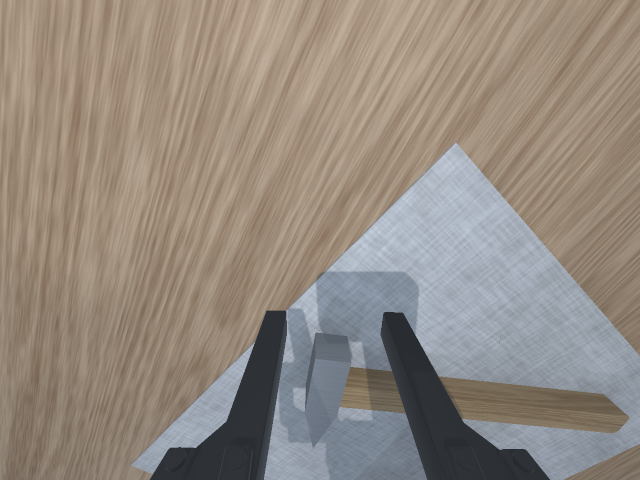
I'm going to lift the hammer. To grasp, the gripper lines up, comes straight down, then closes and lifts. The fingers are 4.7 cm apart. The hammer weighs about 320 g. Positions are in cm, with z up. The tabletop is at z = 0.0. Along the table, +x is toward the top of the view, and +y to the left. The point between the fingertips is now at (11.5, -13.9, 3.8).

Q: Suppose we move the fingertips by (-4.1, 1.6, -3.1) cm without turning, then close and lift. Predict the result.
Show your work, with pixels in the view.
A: Open fingertips: (270, 340) and (341, 341)
Their height above the table: 0.7 cm
Way in: a finger hits the hammer at (342, 368).
Answer: A finger hits the hammer on the way in.

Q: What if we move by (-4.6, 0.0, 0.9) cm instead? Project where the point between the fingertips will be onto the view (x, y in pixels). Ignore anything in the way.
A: (333, 405)

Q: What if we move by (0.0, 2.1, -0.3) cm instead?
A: (291, 319)
